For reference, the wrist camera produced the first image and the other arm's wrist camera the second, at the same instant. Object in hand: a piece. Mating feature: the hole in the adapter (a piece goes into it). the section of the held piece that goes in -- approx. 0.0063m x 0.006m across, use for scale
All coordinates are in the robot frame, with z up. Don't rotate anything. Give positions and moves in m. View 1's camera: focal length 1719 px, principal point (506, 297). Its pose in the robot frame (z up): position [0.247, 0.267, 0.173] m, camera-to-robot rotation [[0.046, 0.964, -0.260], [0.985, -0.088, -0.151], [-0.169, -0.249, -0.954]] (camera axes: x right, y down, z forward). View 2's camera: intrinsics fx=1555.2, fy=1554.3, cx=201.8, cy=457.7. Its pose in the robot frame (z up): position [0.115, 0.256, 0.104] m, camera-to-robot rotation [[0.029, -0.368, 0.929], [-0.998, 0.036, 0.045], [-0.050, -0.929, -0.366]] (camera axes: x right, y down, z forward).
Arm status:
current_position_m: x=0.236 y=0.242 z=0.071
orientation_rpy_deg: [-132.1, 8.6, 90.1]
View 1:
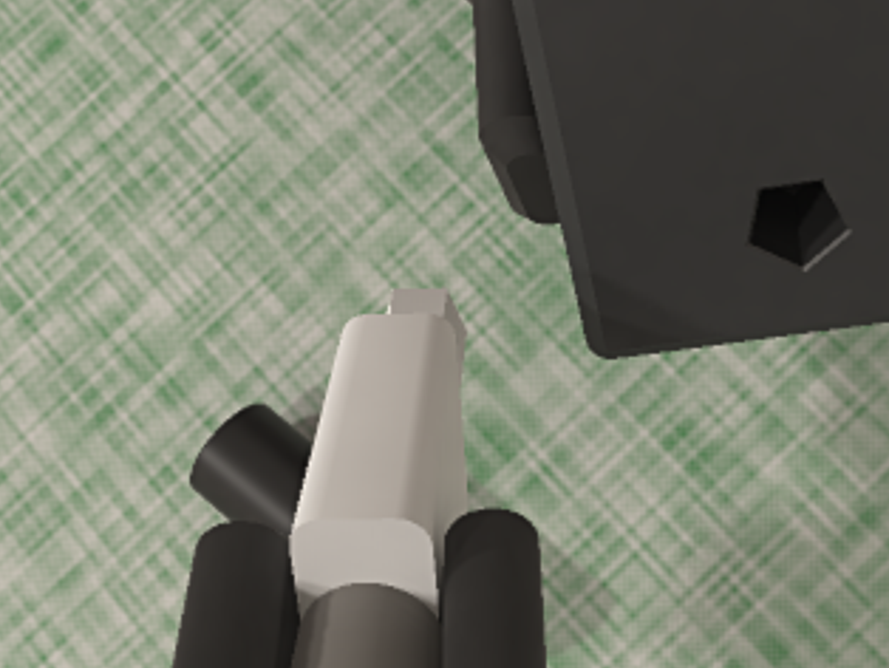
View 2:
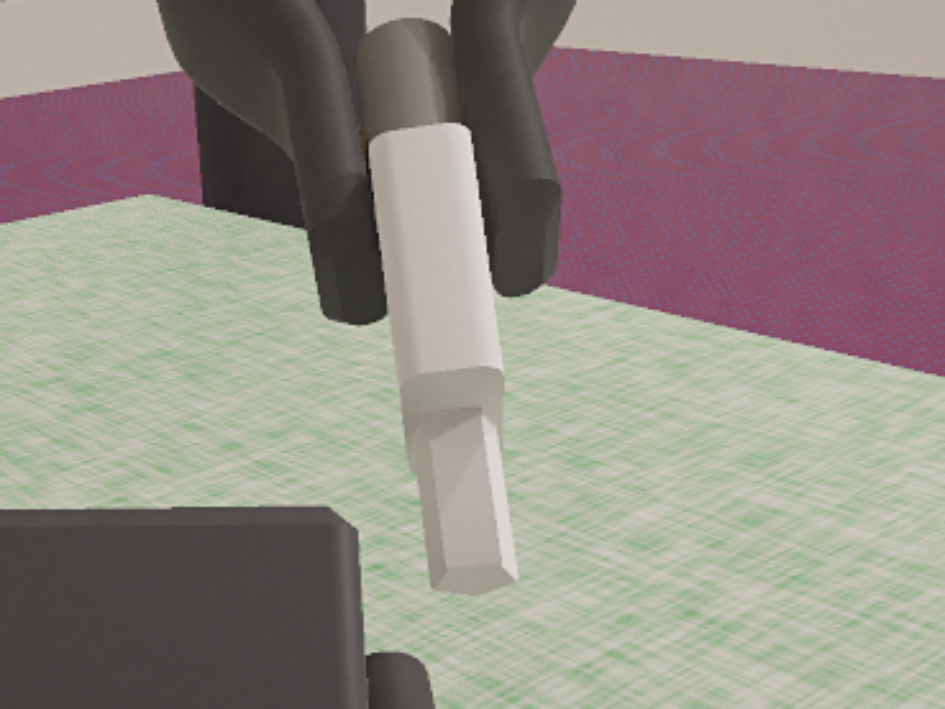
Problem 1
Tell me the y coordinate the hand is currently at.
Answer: 0.242

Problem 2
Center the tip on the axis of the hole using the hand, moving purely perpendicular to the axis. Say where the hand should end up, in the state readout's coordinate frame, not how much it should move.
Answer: x=0.233 y=0.269 z=0.073
